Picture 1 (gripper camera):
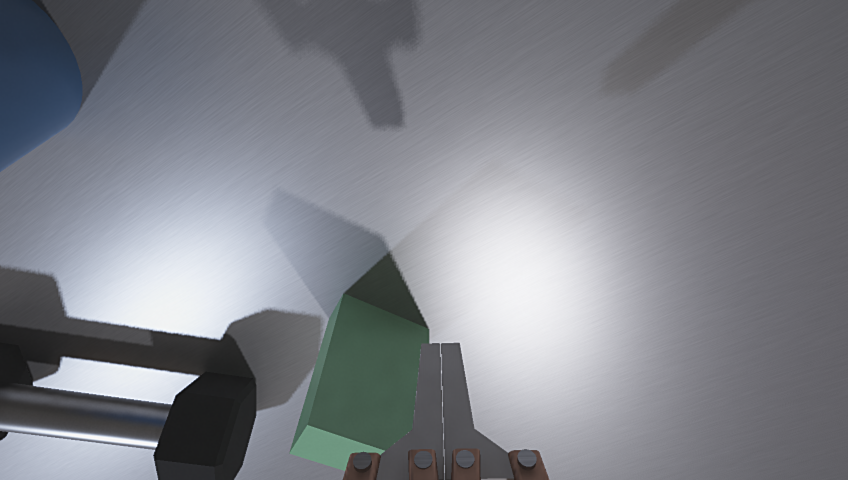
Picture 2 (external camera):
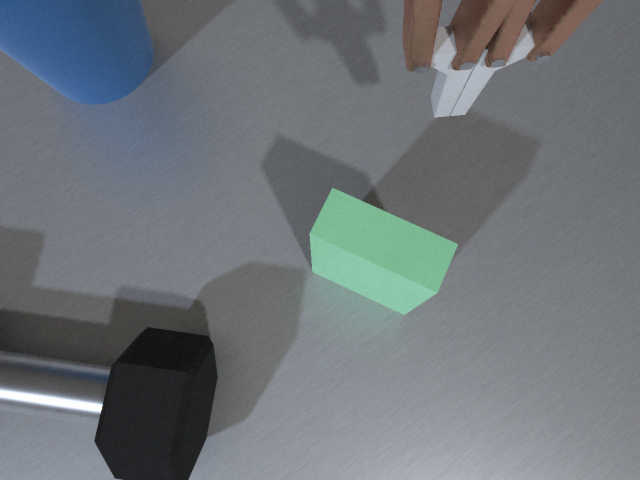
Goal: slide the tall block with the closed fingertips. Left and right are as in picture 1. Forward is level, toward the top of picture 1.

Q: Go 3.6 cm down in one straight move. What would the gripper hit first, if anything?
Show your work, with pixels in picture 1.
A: Path of the gripper's tip: (440, 353) to (438, 289)
Height above the table: 7.6 cm to 4.0 cm
Nothing is in the way.
Answer: Nothing
